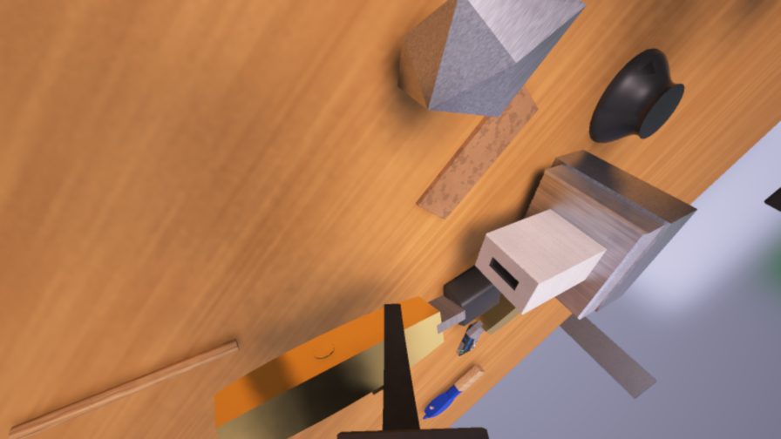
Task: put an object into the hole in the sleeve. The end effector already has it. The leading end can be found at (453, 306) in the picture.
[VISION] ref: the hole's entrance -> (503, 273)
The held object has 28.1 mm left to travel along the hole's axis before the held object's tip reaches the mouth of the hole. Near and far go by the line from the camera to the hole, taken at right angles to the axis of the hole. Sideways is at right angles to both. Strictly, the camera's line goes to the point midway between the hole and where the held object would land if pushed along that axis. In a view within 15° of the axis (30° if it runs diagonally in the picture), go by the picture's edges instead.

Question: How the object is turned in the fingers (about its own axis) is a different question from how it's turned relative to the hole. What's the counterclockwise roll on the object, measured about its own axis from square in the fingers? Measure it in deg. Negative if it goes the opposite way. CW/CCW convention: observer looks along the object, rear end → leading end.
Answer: 19
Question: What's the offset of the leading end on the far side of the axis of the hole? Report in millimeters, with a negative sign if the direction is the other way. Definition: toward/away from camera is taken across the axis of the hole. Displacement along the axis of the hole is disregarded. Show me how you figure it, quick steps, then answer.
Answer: Leading end at (453, 306), hole at (503, 273)
Gap along the axis ≈ 28.1 mm
Pushed straight in, it lands at (509, 279)
Its miss has a component of 2.3 px closer to the camera
Scale that way ≈ 1.61 px/mm
Offset = 2.3 / 1.61 = 1.4 mm
Answer: -1.4
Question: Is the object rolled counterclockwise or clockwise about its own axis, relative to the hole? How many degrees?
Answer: 25° counterclockwise
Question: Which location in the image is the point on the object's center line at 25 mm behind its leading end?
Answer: (394, 337)
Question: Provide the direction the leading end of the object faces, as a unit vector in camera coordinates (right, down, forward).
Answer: [0.86, -0.30, 0.42]
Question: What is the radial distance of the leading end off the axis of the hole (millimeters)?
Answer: 3.4
